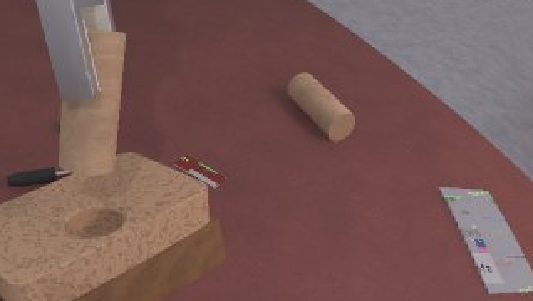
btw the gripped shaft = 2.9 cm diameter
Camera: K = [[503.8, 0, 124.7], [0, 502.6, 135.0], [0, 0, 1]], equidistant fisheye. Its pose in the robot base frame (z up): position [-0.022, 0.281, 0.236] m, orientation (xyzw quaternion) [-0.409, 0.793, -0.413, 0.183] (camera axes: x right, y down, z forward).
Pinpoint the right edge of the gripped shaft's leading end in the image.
[114, 166]
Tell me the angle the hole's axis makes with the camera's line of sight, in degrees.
59°
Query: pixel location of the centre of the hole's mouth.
[93, 220]
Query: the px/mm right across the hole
1.9
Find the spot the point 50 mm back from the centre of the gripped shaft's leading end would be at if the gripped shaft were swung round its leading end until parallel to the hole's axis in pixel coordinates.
[69, 72]
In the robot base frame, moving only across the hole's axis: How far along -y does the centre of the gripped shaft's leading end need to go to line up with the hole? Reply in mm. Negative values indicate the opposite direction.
-2.7
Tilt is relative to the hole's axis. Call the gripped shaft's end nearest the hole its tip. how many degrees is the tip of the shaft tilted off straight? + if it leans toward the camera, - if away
+5°
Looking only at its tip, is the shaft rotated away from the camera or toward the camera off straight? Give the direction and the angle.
Toward the camera, 5°
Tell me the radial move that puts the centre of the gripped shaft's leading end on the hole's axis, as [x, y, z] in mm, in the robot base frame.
[-1.4, 2.7, 0.4]
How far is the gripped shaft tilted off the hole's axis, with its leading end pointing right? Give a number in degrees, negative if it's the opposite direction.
-13
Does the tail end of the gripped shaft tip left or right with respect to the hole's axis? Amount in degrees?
right, 13°
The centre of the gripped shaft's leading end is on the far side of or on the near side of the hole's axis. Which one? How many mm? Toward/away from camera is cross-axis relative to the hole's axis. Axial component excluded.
far side, 2.5 mm
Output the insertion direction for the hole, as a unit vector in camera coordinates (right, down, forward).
[0.13, 0.92, 0.38]
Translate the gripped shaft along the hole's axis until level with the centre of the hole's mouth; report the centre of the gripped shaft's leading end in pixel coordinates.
[96, 217]
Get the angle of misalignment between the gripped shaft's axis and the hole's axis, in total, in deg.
14°
